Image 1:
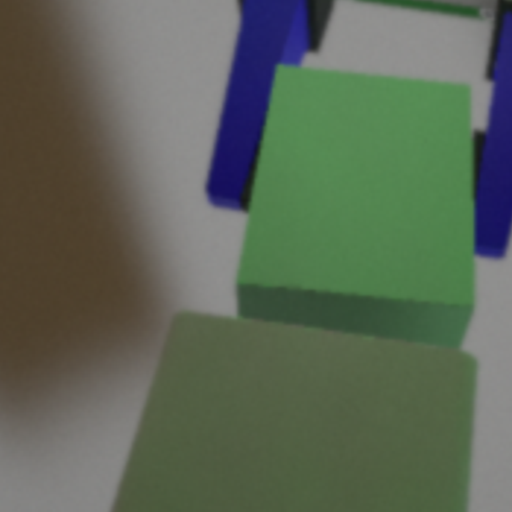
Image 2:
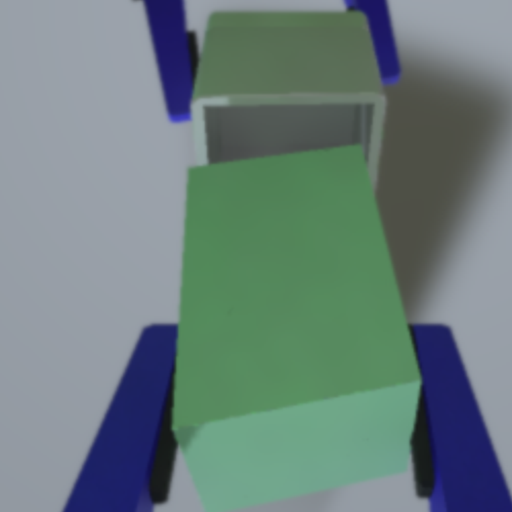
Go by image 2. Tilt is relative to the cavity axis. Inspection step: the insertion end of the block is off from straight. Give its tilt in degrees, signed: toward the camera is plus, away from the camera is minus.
2.9°
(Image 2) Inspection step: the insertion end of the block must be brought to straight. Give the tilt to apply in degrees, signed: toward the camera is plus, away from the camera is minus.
-2.9°
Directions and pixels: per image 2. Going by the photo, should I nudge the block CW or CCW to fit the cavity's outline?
Nudge it 3.9° CW.
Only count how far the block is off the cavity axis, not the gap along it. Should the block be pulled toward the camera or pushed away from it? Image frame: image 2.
pulled
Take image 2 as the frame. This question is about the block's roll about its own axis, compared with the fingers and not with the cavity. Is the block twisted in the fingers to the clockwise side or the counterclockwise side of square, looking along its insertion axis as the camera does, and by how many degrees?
the counterclockwise side, 3.6 degrees
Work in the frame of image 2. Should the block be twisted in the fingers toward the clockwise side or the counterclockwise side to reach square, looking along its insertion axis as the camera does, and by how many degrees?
the clockwise side, 3.6 degrees
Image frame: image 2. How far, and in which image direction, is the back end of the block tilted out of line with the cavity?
4.6° to the right
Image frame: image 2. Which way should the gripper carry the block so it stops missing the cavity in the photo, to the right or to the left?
It should carry it to the right.
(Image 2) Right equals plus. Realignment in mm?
1.7 mm
